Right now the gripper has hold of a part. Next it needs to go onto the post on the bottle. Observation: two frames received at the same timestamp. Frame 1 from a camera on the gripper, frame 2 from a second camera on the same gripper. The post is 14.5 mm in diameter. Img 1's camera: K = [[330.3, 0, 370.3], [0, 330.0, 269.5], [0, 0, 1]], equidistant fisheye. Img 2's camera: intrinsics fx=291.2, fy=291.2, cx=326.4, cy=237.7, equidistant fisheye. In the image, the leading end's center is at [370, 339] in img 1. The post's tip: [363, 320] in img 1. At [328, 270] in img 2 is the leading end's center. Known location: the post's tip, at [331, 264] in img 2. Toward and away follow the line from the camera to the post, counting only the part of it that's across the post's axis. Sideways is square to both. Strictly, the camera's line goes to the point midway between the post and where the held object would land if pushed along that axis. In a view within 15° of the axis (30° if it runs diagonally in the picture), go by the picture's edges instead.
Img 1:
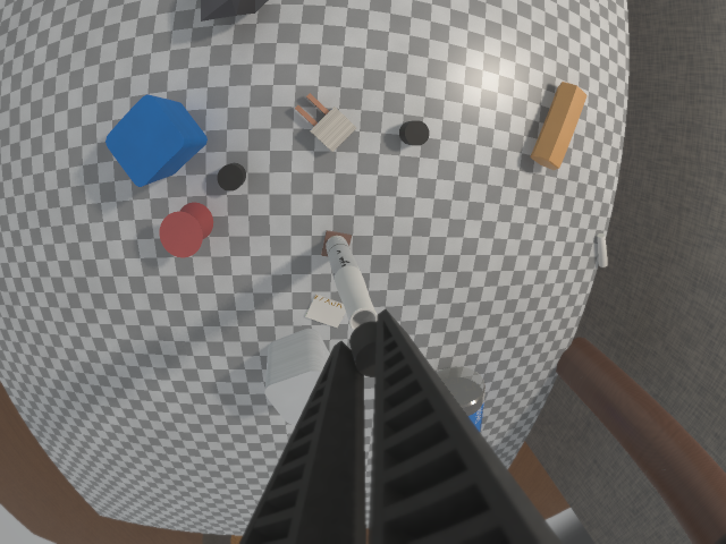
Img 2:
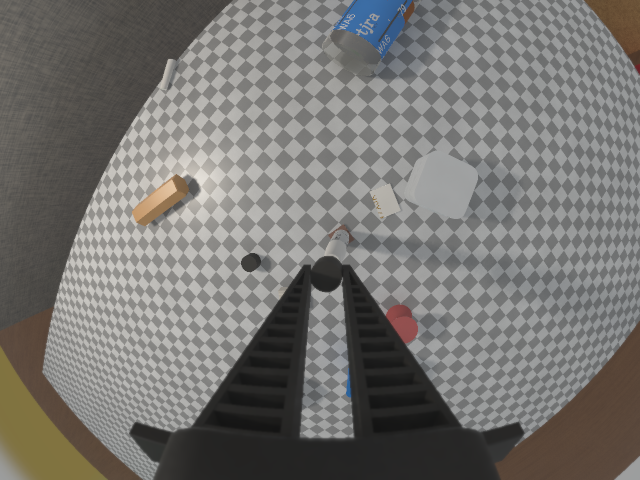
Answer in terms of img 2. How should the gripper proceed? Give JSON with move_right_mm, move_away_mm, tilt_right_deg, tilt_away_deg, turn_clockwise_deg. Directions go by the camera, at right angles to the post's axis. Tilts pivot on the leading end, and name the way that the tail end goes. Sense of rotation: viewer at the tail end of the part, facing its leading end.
{"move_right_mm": 0.1, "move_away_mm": -0.1, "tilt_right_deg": 0, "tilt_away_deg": 0, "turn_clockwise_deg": 0}
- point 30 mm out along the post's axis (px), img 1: [377, 357]
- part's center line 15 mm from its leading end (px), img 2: [325, 276]
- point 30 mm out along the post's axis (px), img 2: [326, 276]
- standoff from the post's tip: 16 mm
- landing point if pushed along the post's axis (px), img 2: [330, 264]
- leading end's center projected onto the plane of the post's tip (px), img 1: [364, 320]
